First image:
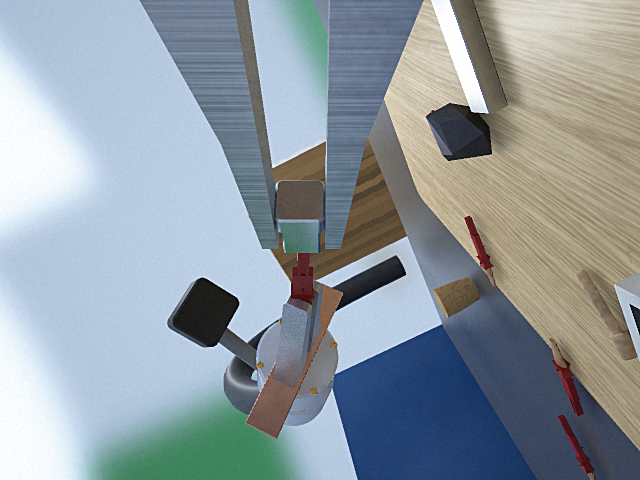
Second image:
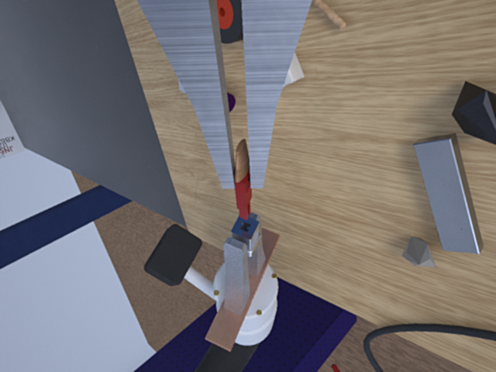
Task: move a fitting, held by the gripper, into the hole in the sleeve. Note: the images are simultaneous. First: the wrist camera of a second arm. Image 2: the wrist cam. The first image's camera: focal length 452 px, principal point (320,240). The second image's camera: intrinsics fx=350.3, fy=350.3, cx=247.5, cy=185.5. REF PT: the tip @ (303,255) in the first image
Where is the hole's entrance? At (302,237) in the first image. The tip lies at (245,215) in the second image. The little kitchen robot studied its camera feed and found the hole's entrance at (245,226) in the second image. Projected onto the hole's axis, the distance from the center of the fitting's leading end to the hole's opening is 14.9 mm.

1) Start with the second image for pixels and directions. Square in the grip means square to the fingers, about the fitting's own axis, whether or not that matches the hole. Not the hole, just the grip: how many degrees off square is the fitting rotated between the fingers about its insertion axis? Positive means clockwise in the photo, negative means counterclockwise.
26°
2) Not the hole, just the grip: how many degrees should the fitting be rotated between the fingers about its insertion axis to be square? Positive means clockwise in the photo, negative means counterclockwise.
-26°
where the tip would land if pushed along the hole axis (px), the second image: (245,226)
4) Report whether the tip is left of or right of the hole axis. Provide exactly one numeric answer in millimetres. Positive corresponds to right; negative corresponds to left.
0.2
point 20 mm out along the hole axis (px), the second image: (244,210)
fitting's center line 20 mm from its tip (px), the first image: (302,275)
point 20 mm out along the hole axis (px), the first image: (304,261)
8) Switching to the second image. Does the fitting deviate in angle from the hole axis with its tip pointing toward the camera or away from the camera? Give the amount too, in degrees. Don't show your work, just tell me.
3° away
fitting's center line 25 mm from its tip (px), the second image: (243,194)
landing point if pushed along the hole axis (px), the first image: (302,236)
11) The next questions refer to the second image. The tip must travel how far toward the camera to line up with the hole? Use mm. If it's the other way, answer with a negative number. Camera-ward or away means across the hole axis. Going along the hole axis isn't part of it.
-0.2
